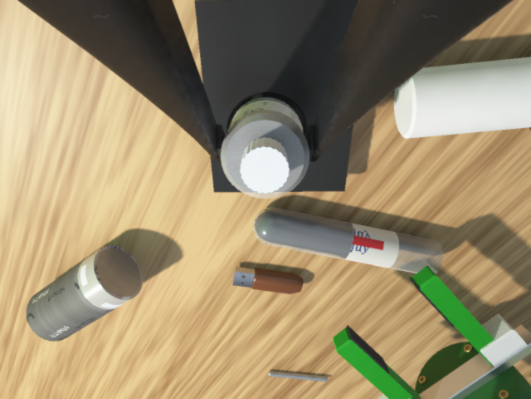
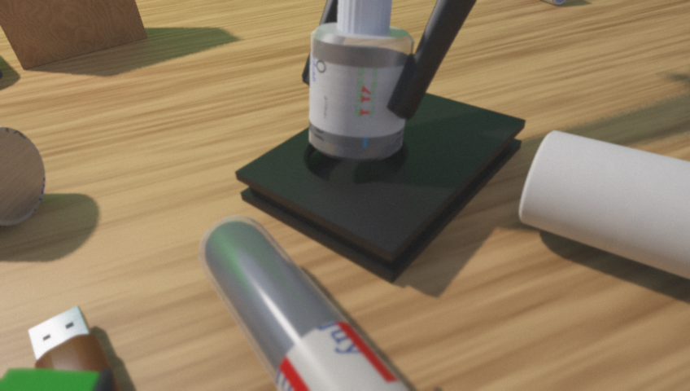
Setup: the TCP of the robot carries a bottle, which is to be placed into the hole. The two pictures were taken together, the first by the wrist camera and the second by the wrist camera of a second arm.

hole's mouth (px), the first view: (267,132)
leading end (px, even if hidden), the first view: (266,133)
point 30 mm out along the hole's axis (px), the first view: (267,165)
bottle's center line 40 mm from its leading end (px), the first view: (264,161)
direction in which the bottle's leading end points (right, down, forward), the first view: [0.01, -0.40, 0.92]
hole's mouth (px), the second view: (355,152)
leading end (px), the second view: (355,144)
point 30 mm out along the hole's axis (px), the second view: (350,70)
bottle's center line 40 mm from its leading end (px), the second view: (363,22)
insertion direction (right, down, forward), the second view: [0.06, 0.79, 0.61]
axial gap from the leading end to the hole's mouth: 2.8 mm
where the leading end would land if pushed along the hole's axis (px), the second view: (355,151)
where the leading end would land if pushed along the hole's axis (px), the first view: (266,130)
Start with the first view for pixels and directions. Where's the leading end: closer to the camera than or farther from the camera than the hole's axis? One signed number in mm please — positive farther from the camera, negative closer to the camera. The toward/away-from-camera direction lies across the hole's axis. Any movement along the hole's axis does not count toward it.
-0.5
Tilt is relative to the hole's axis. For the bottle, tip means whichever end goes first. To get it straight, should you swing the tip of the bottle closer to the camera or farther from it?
closer
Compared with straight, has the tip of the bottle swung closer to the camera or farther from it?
farther
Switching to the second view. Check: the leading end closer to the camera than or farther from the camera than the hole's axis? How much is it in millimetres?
farther, 0.8 mm
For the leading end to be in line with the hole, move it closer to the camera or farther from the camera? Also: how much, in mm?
closer, 0.8 mm
